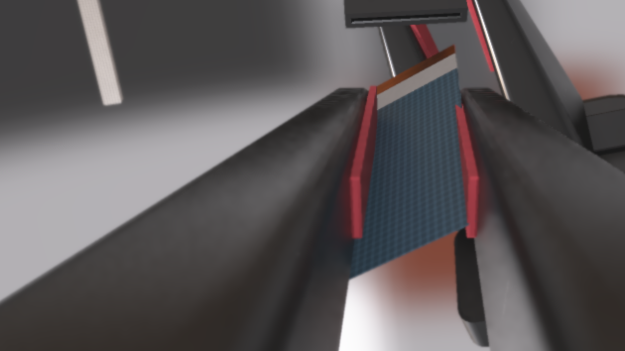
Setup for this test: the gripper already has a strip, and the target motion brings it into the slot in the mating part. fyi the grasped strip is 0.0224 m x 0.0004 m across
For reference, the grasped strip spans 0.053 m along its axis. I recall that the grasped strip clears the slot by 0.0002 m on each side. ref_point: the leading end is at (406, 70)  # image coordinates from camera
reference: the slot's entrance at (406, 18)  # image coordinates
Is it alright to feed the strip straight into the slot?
No. Tilt the strip's tail end 4° to the right and 19° away from the viewer, pivoting on its leading end. Twist it 31° clockwise, as seen from its tail end. Move the strip 1.5 mm to the right and 3.7 mm toward the viewer. Then push it straight in.
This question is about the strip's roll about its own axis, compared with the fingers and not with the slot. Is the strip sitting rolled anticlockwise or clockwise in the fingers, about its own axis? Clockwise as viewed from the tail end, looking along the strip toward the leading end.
anticlockwise
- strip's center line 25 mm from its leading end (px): (405, 138)
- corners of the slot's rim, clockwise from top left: (352, 19), (460, 13), (459, 16), (353, 22)
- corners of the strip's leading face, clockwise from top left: (362, 93), (451, 45), (452, 47), (364, 95)
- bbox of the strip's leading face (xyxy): [362, 45, 452, 95]
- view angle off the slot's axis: 42°
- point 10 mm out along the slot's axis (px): (411, 51)
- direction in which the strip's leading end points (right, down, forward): [-0.02, -0.54, 0.84]
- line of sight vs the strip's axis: 28°
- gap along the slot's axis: 11.7 mm
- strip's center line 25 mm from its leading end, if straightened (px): (420, 170)
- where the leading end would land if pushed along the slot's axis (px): (401, 31)
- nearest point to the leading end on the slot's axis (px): (412, 57)
